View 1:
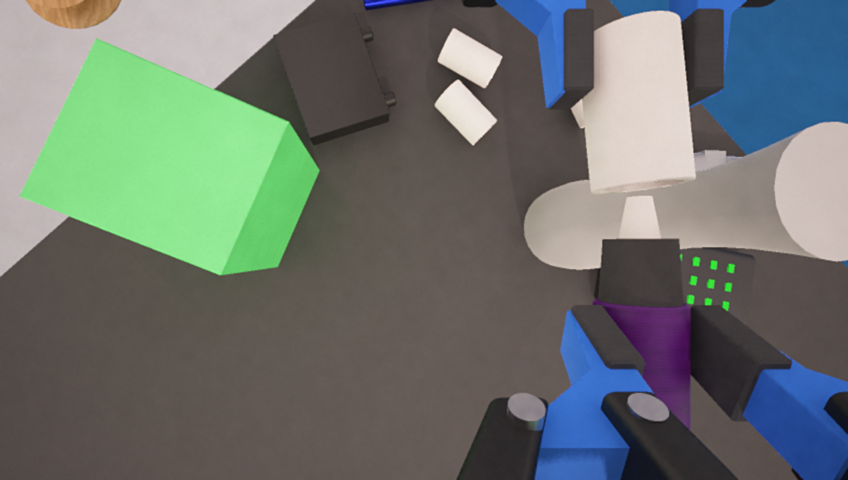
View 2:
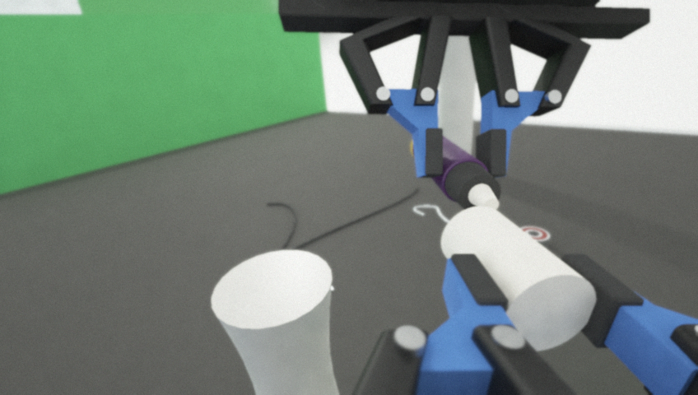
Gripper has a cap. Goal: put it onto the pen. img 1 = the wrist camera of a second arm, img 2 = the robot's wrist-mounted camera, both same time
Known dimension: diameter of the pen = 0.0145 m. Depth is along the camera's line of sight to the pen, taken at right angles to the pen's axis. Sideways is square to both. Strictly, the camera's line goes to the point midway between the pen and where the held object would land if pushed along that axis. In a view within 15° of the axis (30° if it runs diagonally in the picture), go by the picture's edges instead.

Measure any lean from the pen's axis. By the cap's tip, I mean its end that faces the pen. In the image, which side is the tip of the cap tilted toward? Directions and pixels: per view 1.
Right
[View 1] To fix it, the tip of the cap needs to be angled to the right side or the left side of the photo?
It needs to be angled to the left side.
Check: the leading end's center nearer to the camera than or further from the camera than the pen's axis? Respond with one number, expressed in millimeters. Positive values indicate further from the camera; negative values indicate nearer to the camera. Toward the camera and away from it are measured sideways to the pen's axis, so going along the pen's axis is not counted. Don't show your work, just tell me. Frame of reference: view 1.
9.9
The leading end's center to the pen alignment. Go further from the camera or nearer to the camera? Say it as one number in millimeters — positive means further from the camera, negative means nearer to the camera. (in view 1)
-9.9
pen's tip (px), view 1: (639,197)
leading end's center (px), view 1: (640,186)
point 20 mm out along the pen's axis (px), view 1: (639,93)
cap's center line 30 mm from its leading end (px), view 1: (627,48)
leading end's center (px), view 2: (473,236)
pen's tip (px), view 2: (491,205)
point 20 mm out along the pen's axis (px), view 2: (528,239)
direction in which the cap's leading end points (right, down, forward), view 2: [-0.12, -0.39, 0.91]
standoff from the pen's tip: 3.2 mm
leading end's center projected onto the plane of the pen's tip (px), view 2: (469,231)
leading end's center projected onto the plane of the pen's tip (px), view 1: (640,201)
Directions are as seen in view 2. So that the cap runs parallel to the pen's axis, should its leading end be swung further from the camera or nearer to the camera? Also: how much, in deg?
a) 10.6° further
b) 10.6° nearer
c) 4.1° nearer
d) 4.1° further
d
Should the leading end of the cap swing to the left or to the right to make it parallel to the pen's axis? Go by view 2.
right
